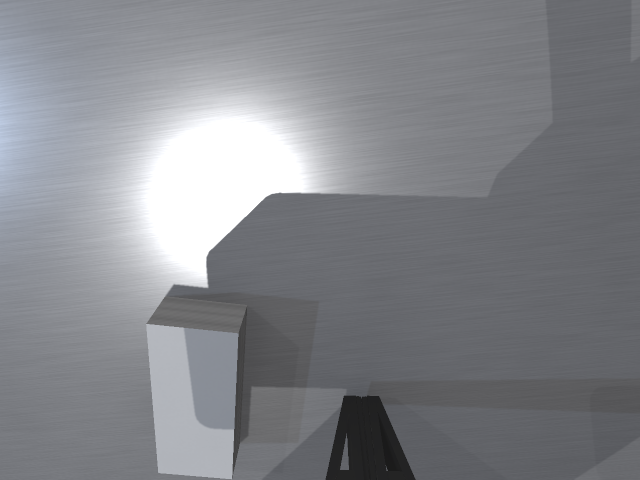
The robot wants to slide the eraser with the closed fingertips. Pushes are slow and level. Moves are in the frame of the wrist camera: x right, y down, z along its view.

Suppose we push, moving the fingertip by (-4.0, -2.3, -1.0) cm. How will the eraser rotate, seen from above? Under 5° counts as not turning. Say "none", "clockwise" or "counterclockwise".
counterclockwise

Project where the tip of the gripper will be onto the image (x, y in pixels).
(214, 337)

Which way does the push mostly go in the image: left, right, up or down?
left
